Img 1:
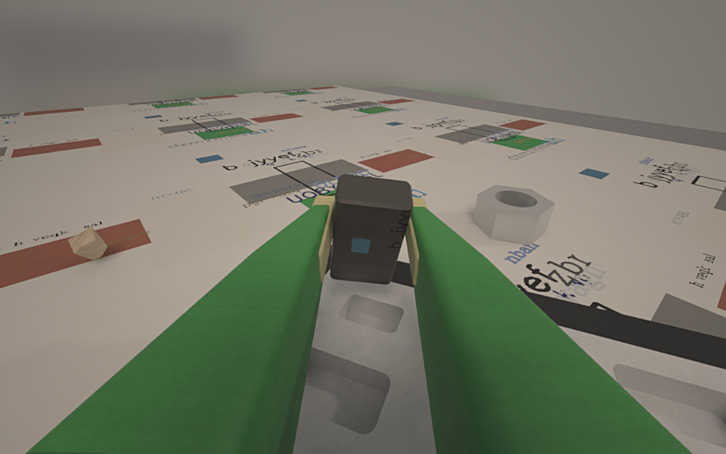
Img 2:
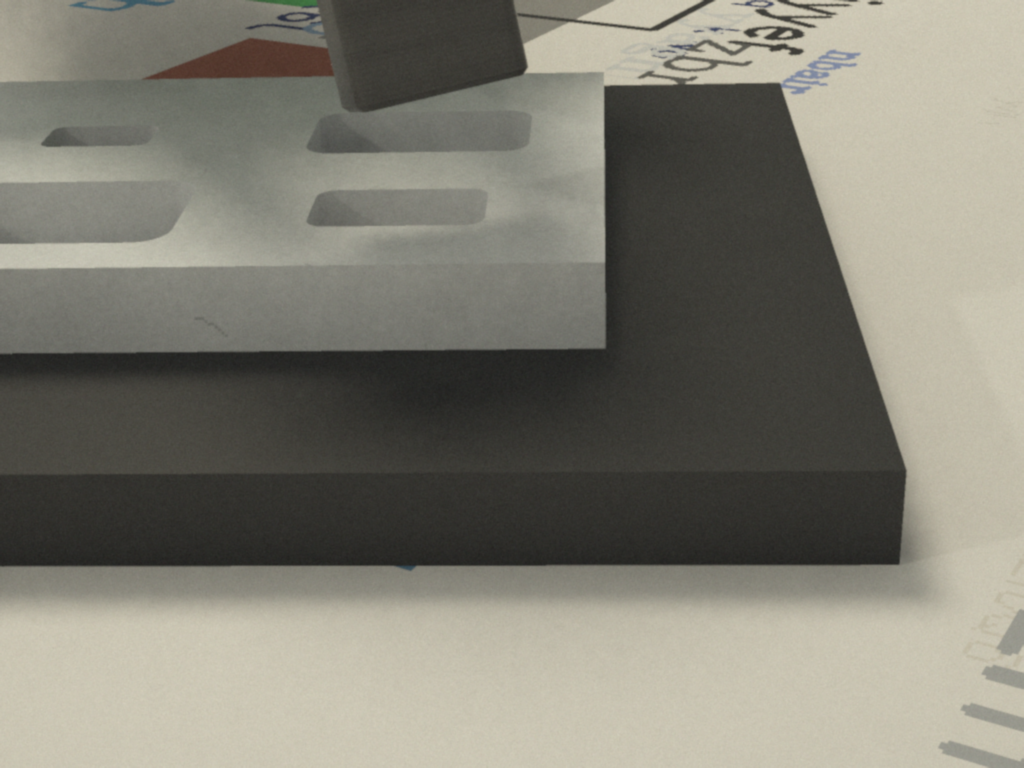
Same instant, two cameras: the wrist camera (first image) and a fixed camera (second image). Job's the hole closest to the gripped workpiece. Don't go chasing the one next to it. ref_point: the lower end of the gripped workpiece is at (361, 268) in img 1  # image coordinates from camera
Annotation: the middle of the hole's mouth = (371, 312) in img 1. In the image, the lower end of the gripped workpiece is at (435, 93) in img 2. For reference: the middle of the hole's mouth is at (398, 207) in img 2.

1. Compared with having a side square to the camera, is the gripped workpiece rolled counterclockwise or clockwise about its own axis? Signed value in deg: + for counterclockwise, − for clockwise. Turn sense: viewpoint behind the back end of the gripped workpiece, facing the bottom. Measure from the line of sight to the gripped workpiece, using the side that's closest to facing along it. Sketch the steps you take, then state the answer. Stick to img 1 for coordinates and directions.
Across its bottom, its midline runs from (333, 265) to (388, 271)
Square to the camera, that would run from (333, 263) to (388, 273)
So it's rolled about 5° counterclockwise
Final answer: 5
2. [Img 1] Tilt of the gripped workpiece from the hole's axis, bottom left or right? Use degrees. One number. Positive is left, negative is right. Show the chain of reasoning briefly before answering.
Bottom at (361, 268)
30 mm back along its center line: (372, 202)
If it were straight, that would be at (361, 187)
The difference has a component of 11.4 px right
At about 3.5 px/mm, that's 11.4 / 3.5 = 3.3 mm
Its back end leans asin(3.3 / 30) = 6° that way, so its bottom points left
Final answer: 6
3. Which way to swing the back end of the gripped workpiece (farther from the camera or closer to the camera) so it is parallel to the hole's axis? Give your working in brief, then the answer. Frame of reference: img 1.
If it were straight, the gripped workpiece would be seen about 53° from end-on
It's seen about 38° from end-on
Its back end leans 53 - 38 = 15° closer to the camera, so its bottom points farther from the camera
Final answer: Farther
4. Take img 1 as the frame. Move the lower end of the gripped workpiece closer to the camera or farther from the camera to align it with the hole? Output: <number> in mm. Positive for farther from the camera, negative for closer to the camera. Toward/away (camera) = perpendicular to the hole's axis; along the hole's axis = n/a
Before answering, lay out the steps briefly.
Img 1: bottom at (361, 268), hole at (371, 312)
Img 2: bottom at (435, 93), hole at (398, 207)
Let g be the gap along the axis, d the offset away from img 1's camera, and s the offset to the right in img 1
s ≈ -3.8 mm
In img 1 it looks 14.3 mm out along the axis: 0.71 g + 0.7 d + 0.02 s = 14.3
In img 2 it looks 12.7 mm out along the axis: 0.94 g - 0.33 d - 0.08 s = 12.7
Solving: g = 15.0 mm, d = 5.3 mm
Final answer: -5.3
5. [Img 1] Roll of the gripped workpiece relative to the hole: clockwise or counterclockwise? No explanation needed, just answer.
Counterclockwise
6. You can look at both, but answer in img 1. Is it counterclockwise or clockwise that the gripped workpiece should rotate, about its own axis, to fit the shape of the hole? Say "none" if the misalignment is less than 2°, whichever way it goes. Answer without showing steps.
Clockwise
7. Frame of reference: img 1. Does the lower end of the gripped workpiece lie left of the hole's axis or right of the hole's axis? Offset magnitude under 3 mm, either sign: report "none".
Left
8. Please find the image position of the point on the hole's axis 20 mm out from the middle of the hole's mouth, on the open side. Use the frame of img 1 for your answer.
(372, 266)
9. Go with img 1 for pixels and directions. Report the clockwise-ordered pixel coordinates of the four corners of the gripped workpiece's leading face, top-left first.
(334, 253), (388, 259), (388, 284), (331, 278)
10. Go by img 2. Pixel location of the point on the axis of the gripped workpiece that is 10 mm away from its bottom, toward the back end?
(415, 6)
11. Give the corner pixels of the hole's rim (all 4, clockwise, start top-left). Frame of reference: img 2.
(319, 190), (489, 188), (483, 224), (303, 226)
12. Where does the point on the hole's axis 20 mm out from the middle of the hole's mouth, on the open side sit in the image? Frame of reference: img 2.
(388, 43)
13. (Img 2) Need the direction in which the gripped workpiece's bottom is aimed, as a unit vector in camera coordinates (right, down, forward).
[0.21, 0.95, 0.21]
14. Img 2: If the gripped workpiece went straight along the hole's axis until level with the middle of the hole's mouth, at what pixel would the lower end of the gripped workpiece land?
(441, 216)
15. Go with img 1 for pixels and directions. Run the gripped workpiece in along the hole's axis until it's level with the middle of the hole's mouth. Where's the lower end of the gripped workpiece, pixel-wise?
(360, 301)
